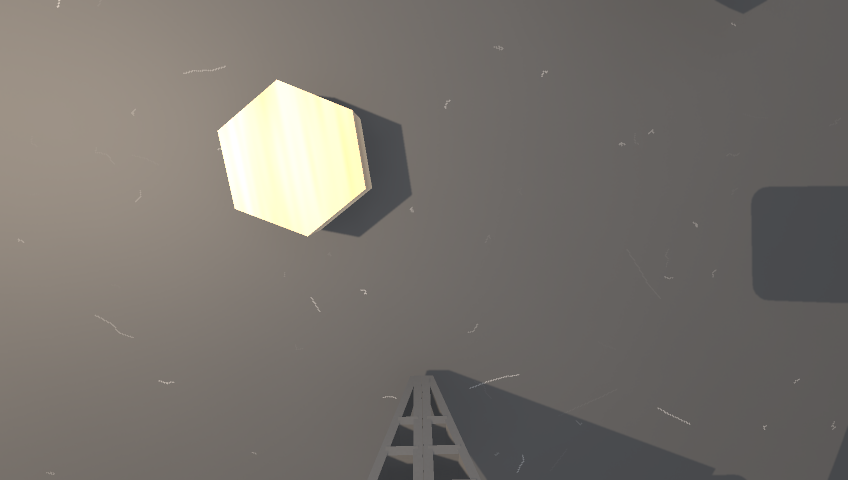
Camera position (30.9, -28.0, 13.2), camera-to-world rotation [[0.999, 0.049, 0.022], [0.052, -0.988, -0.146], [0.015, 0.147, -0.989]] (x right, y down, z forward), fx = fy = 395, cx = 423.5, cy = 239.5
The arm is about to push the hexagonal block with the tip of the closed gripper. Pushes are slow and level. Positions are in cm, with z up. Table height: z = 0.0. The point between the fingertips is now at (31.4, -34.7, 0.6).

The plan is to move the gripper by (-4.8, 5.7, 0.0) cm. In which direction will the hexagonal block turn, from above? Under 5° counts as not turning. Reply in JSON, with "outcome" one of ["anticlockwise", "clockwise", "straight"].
{"outcome": "clockwise"}

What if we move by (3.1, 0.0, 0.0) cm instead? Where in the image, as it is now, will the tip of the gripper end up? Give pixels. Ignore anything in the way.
(511, 386)
